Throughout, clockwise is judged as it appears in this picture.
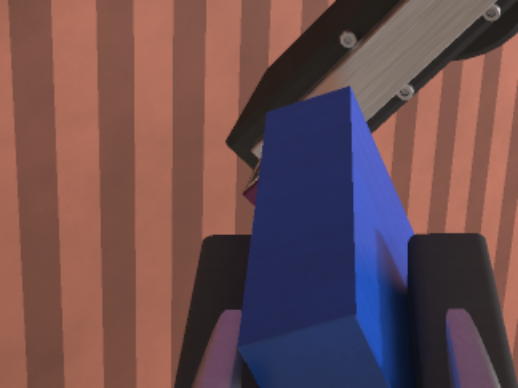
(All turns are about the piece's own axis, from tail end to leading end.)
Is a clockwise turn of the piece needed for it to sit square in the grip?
Yes

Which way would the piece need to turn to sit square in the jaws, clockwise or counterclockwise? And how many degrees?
Clockwise, 20°
